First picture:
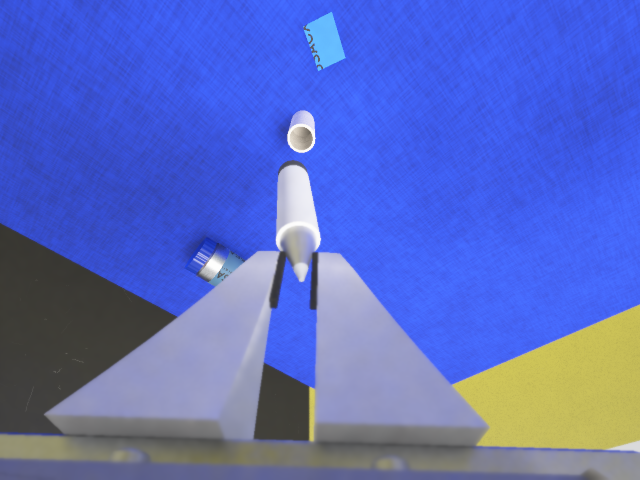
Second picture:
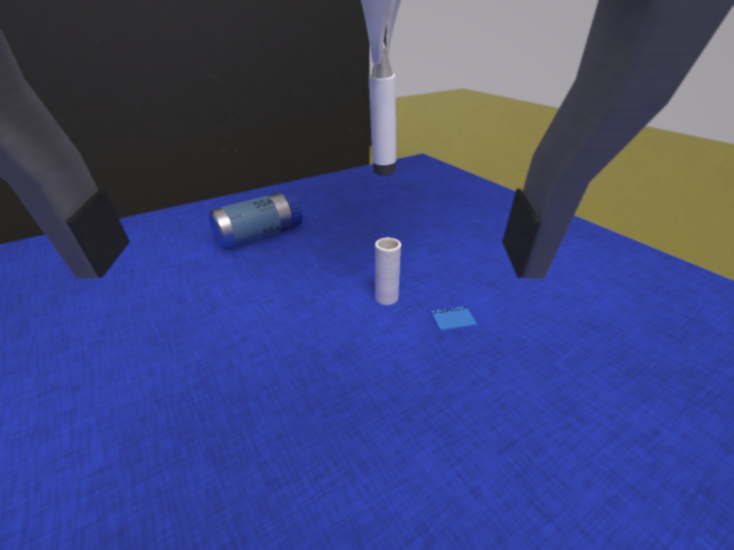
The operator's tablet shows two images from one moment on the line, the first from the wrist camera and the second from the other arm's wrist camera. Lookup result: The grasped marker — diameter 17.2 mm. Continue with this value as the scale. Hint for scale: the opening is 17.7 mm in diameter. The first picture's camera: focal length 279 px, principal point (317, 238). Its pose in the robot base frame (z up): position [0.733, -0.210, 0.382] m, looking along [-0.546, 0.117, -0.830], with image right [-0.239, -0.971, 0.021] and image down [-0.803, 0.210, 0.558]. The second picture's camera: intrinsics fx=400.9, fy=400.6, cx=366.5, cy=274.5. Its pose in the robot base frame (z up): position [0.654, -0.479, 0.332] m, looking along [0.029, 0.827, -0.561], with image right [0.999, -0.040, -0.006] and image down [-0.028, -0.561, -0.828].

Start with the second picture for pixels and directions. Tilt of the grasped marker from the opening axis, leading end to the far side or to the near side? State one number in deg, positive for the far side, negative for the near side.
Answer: 4
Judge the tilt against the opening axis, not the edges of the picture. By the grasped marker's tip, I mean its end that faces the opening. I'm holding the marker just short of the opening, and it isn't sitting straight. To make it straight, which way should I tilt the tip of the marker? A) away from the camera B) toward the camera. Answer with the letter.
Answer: B
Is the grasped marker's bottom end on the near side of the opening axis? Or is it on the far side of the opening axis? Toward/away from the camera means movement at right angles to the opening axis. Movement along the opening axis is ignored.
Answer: far side
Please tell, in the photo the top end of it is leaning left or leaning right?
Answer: left
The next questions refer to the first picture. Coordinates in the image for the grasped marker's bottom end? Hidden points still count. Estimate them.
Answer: (292, 173)
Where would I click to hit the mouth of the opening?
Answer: (301, 138)
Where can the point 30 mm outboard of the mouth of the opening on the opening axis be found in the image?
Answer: (300, 150)
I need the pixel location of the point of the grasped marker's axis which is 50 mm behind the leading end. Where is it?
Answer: (296, 218)
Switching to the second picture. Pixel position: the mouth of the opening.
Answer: (388, 243)
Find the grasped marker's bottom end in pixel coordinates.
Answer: (384, 171)
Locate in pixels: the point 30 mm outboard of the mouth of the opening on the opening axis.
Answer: (389, 210)
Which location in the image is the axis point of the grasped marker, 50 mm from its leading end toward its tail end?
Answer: (382, 102)
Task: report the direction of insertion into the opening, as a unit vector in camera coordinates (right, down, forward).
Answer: [0.01, 0.83, 0.56]
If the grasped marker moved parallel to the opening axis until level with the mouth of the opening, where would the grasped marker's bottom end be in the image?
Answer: (383, 241)
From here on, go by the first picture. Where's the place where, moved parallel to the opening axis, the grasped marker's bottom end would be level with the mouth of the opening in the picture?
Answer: (296, 144)
